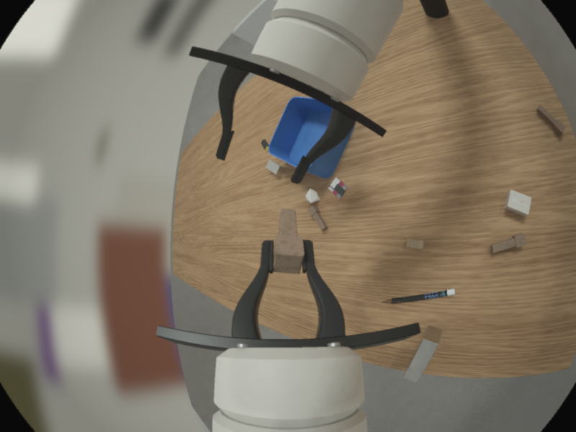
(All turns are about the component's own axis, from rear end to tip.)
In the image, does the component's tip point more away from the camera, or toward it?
Away
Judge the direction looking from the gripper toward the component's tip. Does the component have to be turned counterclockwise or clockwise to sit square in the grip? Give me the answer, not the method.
Counterclockwise
